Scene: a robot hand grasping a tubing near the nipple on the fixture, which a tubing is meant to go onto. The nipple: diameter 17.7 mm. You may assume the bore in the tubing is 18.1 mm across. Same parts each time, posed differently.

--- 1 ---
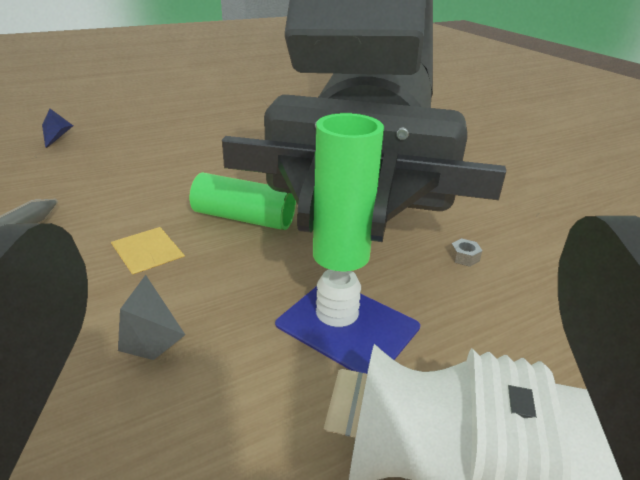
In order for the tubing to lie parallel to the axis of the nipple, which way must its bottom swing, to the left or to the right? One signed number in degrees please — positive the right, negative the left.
0.0

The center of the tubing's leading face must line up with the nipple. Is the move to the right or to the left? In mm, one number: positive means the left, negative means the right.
0.0

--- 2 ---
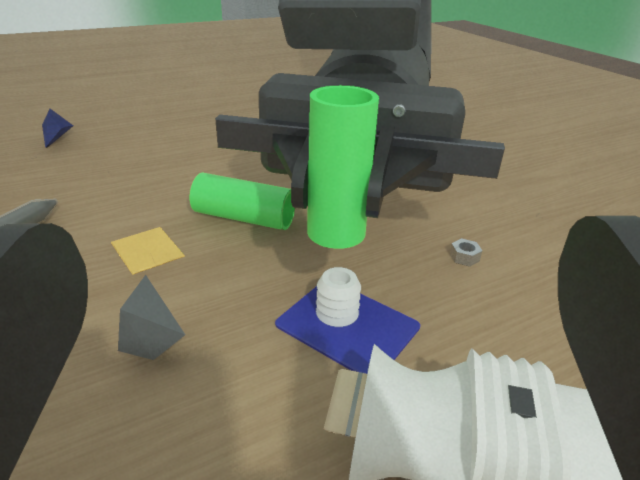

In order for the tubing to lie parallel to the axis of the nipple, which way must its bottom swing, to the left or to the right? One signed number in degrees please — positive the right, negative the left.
0.0

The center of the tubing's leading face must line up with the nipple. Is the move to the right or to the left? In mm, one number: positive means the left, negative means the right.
-2.4

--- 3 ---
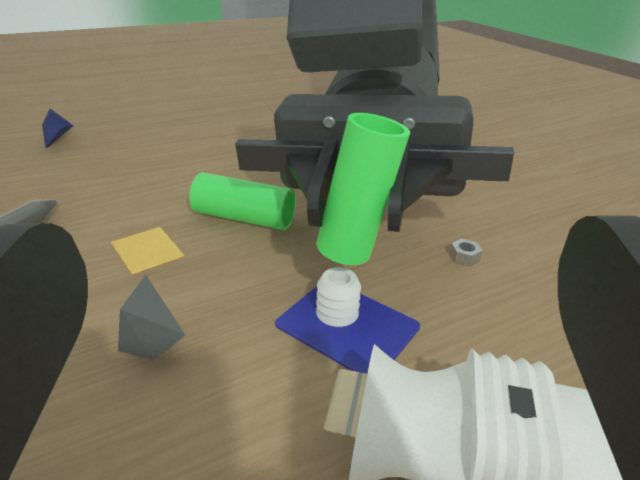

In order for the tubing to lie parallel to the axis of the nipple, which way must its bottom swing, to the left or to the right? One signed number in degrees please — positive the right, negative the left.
10.3

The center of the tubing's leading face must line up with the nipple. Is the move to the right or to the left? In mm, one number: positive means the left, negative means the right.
0.7

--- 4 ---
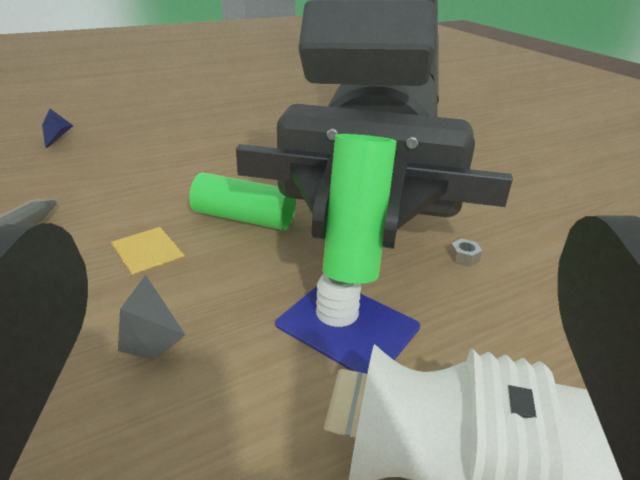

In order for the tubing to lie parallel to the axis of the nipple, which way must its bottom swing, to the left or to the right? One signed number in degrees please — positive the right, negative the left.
1.9

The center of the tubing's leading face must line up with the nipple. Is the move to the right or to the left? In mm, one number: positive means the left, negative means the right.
4.1

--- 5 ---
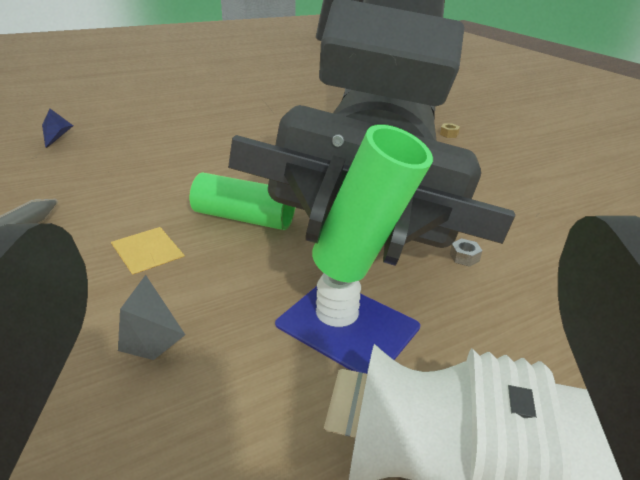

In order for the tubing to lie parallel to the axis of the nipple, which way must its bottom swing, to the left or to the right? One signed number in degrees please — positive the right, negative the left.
17.8

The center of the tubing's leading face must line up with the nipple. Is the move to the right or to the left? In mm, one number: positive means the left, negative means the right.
-0.3

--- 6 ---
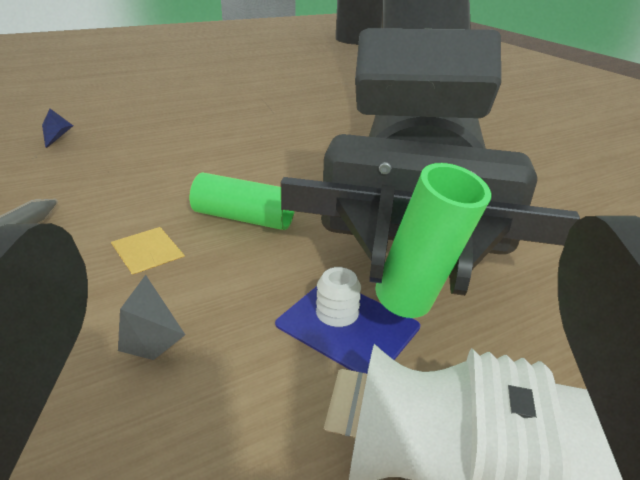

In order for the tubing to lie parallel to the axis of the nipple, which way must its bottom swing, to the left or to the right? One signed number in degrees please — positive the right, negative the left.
10.6

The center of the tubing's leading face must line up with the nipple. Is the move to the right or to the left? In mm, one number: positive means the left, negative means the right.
25.1

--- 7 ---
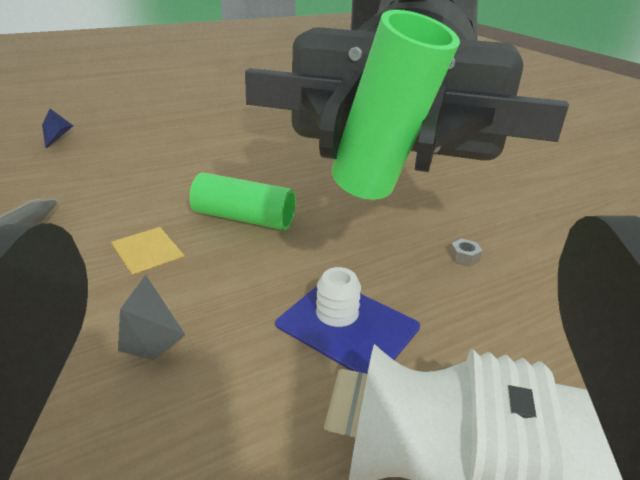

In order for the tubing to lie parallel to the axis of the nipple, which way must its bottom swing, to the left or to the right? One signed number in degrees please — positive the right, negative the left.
13.0

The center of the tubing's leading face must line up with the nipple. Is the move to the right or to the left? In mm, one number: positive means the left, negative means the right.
5.6

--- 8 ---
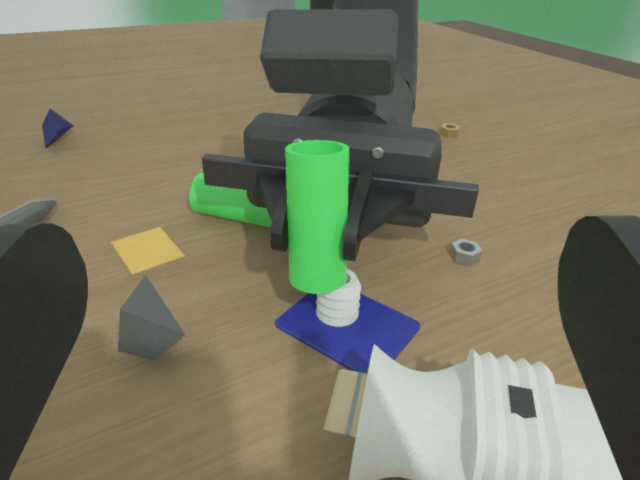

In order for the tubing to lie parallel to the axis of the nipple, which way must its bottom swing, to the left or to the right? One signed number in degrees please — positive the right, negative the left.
-2.3

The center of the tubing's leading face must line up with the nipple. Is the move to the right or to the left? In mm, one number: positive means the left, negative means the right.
-8.5
